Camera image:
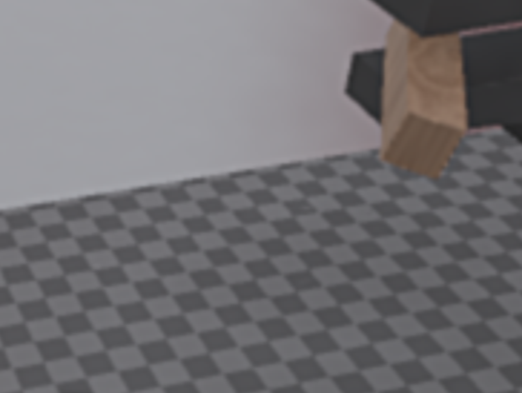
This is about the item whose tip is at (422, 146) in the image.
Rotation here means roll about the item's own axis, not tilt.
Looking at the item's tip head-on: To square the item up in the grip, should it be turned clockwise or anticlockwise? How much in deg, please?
anticlockwise, 13 degrees
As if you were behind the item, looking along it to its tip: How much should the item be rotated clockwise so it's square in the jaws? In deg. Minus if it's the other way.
+13
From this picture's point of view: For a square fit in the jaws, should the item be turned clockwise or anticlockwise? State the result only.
anticlockwise
